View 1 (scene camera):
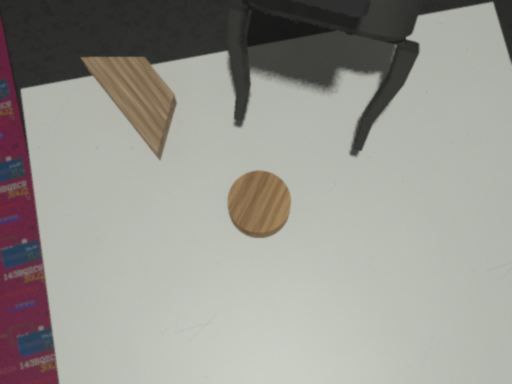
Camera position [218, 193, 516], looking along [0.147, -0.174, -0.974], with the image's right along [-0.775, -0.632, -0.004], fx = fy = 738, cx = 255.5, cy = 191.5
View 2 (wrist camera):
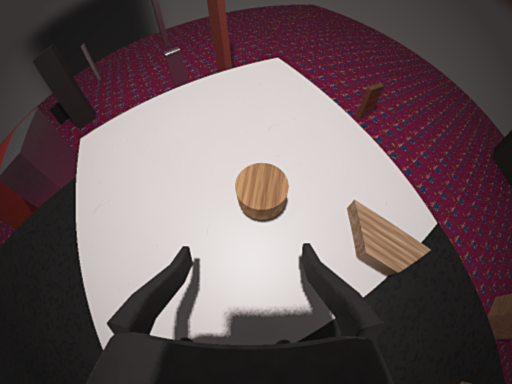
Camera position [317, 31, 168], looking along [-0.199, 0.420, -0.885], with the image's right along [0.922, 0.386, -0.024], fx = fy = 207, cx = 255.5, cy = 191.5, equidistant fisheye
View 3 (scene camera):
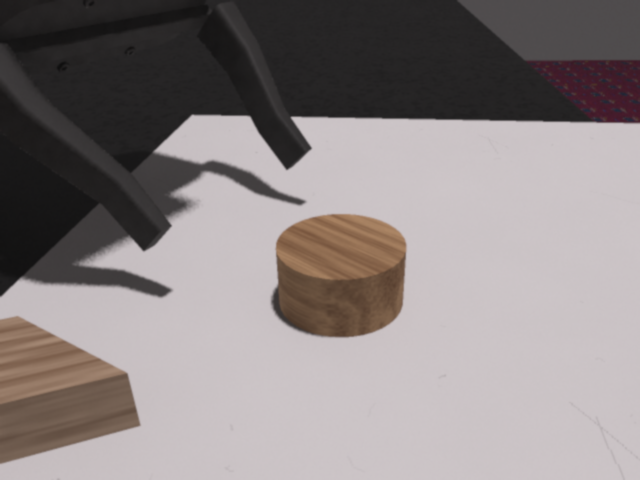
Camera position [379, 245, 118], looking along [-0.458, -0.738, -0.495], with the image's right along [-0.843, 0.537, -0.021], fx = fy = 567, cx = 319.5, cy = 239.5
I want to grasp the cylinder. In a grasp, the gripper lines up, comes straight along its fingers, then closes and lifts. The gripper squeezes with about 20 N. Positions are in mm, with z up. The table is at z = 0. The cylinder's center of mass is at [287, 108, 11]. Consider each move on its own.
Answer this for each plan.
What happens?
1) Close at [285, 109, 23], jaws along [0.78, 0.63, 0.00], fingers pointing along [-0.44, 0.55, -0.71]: It's held firmly, and lifts cleanly.
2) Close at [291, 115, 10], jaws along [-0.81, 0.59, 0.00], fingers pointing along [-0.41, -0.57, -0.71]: It's held firmly, and lifts cleanly.
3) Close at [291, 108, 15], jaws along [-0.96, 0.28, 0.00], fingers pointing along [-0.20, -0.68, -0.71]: It's held firmly, and lifts cleanly.
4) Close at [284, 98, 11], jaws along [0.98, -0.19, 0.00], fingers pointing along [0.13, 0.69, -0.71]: It's held firmly, and lifts cleanly.
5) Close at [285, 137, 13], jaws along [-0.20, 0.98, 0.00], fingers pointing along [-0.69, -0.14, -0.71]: A finger hits the cylinder on the way in.
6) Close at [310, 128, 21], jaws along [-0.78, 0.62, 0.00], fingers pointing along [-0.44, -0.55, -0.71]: The fingers miss it, and close on air.
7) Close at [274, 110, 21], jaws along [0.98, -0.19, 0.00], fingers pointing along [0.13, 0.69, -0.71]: It's held firmly, and lifts cleanly.
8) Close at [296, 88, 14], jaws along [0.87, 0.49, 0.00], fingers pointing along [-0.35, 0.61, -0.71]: It slips out as the fingers close.
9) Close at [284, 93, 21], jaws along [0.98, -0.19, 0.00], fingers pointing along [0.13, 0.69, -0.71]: It slips out as the fingers close.
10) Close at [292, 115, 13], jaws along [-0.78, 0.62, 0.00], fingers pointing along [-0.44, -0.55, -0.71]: It's held firmly, and lifts cleanly.
